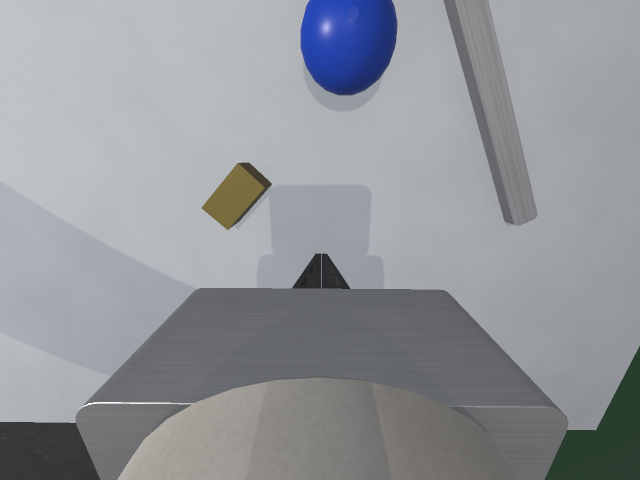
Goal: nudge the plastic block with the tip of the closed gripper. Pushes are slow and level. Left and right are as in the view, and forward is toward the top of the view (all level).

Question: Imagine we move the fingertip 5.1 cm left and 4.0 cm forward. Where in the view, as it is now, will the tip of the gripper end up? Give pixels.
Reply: (243, 202)

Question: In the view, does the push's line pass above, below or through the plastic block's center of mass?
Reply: Through it

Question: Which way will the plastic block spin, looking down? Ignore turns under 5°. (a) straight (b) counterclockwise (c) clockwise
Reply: a

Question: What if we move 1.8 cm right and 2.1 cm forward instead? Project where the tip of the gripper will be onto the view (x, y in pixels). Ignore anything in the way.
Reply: (348, 230)

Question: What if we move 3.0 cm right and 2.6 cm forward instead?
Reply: (366, 222)

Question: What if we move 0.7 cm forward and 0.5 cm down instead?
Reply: (321, 247)
